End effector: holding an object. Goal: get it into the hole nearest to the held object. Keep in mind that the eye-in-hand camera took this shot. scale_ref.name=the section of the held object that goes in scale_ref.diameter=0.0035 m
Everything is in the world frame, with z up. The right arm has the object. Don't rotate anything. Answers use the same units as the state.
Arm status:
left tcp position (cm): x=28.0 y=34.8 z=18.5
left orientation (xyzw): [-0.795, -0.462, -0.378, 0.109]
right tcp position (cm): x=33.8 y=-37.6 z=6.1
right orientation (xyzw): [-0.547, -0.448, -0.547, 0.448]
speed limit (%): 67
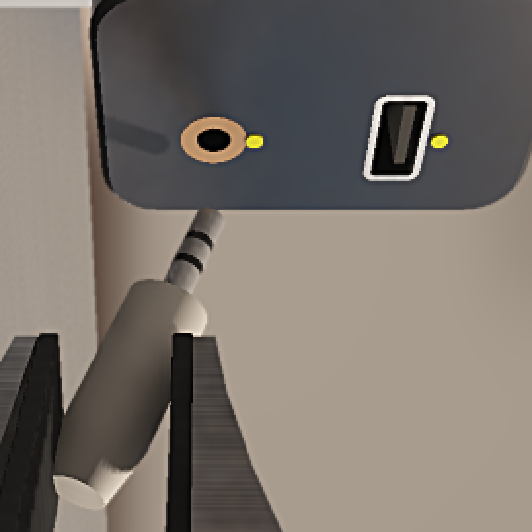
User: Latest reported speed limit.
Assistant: 67%

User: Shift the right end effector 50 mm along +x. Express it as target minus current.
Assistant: x=5.0 y=0.0 z=0.0
